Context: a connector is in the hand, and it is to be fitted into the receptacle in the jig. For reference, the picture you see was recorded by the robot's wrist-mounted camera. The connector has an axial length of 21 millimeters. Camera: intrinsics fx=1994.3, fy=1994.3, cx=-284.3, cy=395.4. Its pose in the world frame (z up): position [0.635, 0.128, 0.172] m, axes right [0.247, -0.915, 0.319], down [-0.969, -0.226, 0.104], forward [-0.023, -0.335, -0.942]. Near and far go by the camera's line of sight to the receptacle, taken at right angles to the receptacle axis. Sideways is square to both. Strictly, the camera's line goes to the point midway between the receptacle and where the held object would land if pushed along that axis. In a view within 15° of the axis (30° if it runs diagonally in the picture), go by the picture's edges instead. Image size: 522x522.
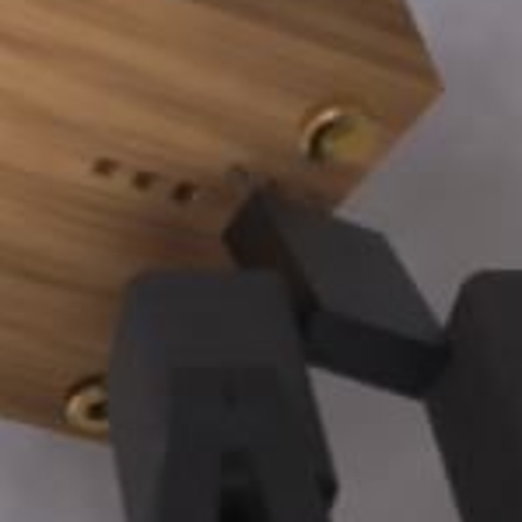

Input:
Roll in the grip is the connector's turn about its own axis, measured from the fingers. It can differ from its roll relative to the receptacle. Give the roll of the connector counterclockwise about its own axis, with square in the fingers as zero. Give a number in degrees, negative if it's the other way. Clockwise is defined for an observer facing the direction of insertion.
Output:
-25

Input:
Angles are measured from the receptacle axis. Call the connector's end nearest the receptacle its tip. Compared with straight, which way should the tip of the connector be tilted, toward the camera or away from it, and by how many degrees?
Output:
Toward the camera, 8°

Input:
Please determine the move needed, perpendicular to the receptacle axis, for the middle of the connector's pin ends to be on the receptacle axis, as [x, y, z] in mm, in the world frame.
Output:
[-2.5, 8.8, -2.5]

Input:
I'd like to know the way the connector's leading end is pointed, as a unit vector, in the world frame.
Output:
[0.57, -0.02, -0.82]

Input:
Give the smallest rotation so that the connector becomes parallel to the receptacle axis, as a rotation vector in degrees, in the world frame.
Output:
[1, -10, 1]

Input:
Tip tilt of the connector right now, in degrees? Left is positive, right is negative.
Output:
+7°

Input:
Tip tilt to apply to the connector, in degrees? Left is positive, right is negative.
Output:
-7°

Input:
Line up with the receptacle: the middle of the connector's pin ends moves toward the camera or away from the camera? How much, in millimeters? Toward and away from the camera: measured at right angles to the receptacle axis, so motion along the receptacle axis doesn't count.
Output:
toward, 4 mm

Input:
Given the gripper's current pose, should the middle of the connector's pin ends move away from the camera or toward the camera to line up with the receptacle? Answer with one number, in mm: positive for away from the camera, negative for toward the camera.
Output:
-4

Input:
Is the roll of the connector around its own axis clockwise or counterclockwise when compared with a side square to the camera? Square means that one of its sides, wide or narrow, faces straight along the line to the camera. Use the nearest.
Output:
counterclockwise
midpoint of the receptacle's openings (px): (145, 181)
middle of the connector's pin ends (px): (272, 183)
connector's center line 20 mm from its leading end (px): (367, 349)
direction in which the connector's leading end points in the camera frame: [-0.11, -0.64, 0.76]

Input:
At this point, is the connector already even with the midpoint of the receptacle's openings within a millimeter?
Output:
yes
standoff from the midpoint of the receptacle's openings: 0 mm
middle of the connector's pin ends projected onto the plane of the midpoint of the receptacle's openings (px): (271, 180)
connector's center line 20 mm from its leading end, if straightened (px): (340, 386)
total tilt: 10 degrees
